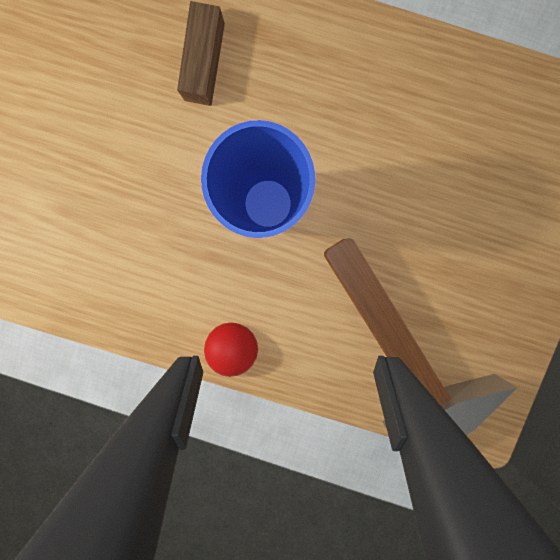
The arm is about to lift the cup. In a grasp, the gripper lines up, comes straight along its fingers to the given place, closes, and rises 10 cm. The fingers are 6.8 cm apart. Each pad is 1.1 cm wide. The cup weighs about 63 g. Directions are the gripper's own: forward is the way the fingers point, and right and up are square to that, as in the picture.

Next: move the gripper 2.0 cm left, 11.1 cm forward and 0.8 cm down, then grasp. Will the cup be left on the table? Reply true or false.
true

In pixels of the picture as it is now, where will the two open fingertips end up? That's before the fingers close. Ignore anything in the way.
(208, 230) and (307, 230)
